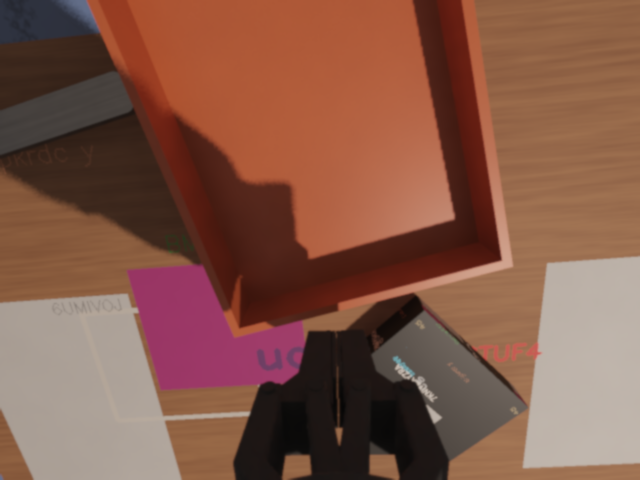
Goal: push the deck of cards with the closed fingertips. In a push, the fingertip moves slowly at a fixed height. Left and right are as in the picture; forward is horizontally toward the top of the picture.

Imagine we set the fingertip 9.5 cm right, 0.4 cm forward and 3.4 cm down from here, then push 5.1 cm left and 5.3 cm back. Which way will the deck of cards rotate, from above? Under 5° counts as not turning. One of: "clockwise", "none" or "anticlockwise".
anticlockwise
